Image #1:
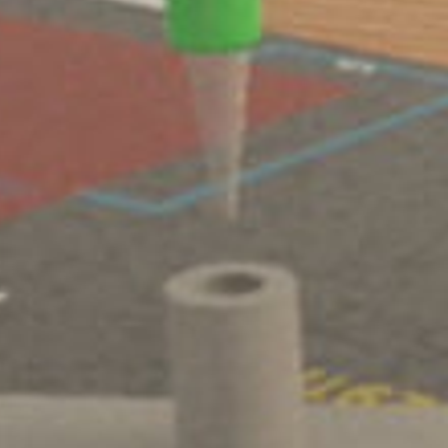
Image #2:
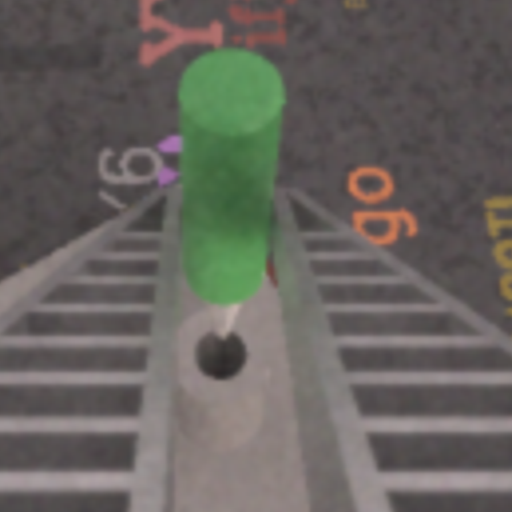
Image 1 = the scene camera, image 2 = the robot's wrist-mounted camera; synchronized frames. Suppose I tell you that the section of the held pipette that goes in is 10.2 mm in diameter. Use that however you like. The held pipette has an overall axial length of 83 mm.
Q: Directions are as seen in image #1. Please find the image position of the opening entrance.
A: (230, 284)
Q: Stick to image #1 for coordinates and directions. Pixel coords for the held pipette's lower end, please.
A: (227, 218)
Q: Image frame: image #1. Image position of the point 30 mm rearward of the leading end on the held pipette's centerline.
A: (213, 25)
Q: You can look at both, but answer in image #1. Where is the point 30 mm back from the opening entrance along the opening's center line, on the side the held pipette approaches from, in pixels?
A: (217, 94)
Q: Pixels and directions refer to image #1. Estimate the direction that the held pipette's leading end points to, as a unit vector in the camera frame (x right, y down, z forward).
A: [0.02, 0.90, 0.44]
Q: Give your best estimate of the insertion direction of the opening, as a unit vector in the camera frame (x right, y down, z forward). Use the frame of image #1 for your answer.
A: [0.01, 0.90, 0.44]
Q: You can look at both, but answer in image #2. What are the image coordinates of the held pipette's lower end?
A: (221, 333)
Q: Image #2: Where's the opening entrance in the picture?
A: (220, 354)
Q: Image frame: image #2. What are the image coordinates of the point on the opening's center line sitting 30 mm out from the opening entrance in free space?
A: (223, 289)
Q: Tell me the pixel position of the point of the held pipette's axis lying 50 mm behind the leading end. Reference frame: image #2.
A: (226, 206)
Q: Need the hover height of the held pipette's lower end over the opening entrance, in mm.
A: 10.7 mm
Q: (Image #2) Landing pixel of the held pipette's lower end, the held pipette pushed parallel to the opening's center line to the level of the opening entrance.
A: (220, 355)
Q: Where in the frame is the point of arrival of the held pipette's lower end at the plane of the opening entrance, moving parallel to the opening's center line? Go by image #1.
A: (231, 284)
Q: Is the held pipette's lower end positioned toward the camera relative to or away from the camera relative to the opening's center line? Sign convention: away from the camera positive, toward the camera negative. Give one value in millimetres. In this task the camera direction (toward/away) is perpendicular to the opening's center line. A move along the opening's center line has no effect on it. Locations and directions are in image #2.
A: -0.2
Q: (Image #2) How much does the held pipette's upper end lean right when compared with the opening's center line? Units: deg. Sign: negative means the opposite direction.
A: 0.0
